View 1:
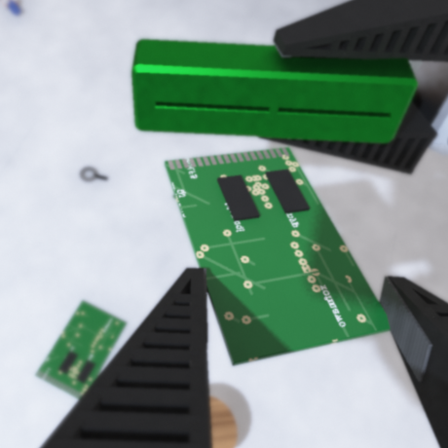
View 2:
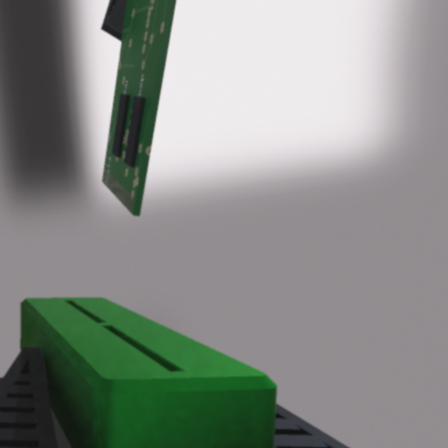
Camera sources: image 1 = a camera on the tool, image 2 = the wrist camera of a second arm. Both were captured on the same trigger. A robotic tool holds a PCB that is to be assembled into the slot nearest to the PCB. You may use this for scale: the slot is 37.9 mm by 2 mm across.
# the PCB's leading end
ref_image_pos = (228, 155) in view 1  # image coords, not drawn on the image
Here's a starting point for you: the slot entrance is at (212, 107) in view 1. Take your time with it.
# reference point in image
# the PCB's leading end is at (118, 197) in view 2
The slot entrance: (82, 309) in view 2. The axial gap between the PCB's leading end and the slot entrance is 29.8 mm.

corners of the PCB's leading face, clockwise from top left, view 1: (164, 160), (288, 146), (287, 150), (163, 164)
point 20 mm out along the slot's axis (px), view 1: (212, 149)
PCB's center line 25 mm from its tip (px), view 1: (258, 220)
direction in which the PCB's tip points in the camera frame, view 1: [-0.27, -0.73, 0.63]
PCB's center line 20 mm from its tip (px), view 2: (130, 116)
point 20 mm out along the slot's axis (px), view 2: (83, 235)
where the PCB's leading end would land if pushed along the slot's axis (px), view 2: (115, 311)
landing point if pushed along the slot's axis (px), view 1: (226, 88)

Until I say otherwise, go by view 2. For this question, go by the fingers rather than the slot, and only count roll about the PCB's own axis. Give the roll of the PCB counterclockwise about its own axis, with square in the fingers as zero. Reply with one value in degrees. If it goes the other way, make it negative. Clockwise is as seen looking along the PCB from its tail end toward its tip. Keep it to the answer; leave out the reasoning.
-4

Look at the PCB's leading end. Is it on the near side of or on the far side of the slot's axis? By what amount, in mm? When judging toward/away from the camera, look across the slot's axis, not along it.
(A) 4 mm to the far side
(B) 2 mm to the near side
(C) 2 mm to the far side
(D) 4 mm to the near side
B

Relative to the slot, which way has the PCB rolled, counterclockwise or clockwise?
clockwise

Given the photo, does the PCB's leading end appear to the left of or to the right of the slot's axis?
right

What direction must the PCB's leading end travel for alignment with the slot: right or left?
left

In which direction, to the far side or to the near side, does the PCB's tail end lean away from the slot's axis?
near side

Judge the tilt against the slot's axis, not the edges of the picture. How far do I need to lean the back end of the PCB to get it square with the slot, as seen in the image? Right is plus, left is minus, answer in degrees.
-7°

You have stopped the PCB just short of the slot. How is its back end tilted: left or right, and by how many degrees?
Right, 7°

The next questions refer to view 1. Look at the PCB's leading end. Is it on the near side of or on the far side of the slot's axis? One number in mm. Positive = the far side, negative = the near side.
-7

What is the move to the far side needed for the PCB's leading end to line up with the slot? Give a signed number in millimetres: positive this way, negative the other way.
+7
